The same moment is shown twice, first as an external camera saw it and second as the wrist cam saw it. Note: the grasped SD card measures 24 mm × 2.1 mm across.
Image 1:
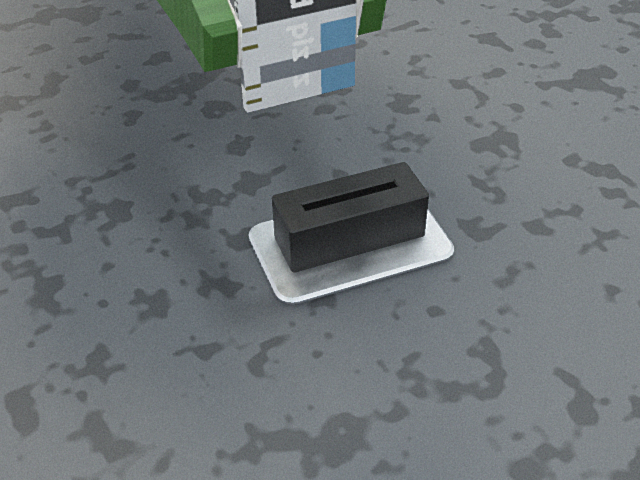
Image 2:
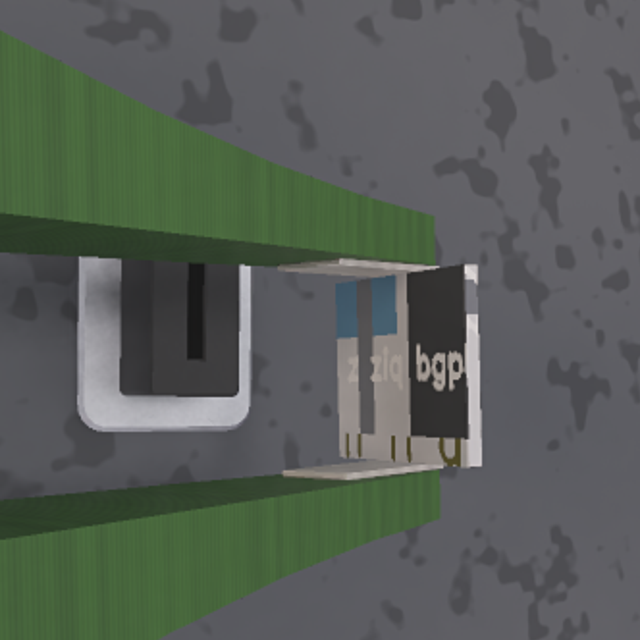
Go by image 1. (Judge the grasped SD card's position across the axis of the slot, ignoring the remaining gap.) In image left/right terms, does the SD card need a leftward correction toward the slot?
No
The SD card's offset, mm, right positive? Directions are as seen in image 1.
-11.2 mm
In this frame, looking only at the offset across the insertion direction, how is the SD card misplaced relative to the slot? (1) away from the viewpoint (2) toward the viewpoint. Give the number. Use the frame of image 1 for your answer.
2
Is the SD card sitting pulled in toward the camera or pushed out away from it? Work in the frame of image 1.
Pulled in toward the camera, 11.1 mm.
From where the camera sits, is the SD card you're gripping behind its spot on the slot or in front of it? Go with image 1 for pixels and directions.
In front
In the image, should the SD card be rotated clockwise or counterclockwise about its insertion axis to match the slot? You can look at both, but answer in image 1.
clockwise
